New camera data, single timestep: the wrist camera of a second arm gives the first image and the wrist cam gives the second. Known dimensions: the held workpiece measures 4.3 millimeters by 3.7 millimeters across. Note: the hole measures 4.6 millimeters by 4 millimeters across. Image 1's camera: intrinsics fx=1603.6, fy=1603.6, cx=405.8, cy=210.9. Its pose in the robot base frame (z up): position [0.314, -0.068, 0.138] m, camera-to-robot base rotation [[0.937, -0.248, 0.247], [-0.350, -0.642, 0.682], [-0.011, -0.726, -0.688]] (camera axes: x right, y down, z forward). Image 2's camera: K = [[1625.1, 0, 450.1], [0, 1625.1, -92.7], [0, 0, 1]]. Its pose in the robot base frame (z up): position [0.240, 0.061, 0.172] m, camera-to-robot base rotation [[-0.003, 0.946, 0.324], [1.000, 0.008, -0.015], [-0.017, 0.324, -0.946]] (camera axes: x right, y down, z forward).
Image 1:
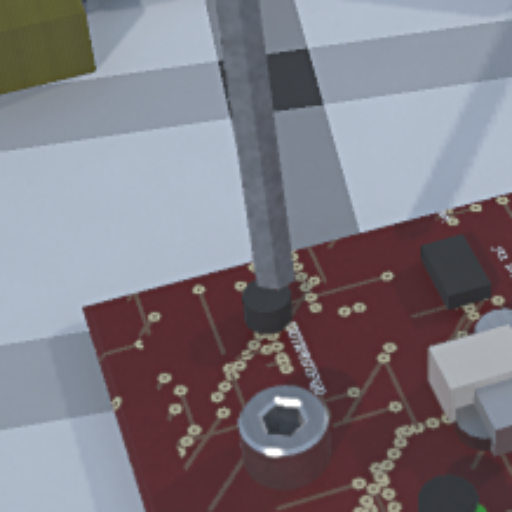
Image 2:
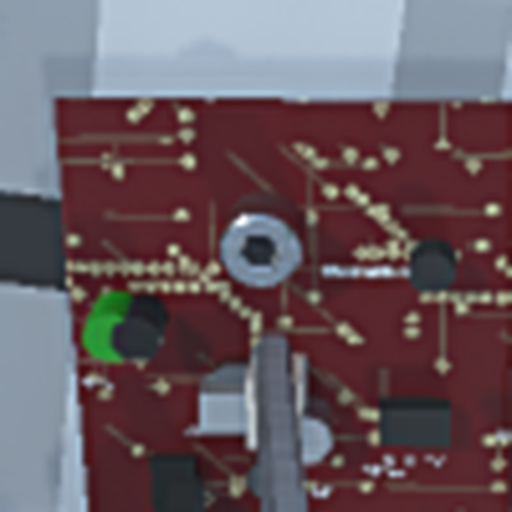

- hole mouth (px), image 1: (283, 417)
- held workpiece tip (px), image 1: (275, 278)
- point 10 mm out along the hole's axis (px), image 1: (276, 353)
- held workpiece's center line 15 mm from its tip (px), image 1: (257, 149)
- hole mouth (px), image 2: (259, 253)
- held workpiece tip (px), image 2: (272, 348)
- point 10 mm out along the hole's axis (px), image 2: (247, 301)
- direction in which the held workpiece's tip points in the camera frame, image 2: [-0.15, -0.32, 0.93]
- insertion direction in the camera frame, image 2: [0.02, -0.32, 0.95]
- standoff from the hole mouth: 16.7 mm
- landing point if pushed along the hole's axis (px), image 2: (289, 264)
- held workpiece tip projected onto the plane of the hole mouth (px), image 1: (286, 389)
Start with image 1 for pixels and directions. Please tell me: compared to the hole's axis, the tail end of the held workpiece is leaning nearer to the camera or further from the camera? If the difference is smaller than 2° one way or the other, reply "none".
further
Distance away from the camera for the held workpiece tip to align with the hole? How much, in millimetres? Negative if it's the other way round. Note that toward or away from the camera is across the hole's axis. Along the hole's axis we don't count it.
-3.7
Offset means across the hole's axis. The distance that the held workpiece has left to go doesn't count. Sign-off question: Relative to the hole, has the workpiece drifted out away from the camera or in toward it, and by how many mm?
Out away from the camera, 3.7 mm
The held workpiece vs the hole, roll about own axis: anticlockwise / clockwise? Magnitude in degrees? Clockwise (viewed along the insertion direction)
8.7° clockwise
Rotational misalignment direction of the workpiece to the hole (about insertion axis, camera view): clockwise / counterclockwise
clockwise
